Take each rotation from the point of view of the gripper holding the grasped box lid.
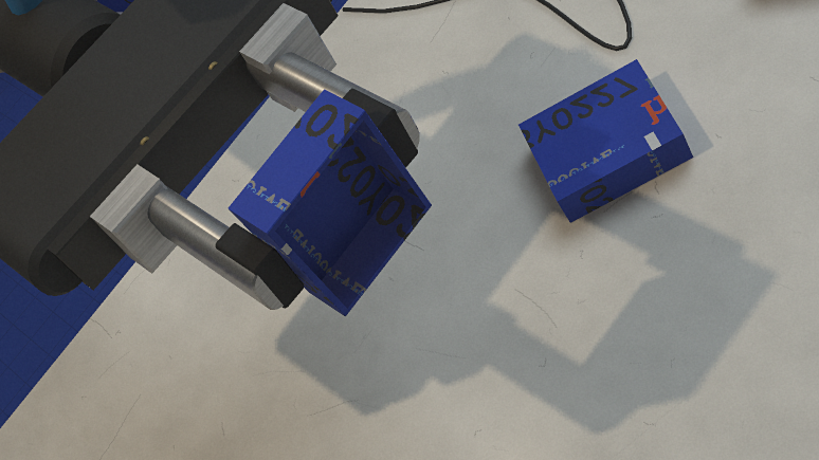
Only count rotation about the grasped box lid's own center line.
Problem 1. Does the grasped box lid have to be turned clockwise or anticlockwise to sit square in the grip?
Anticlockwise
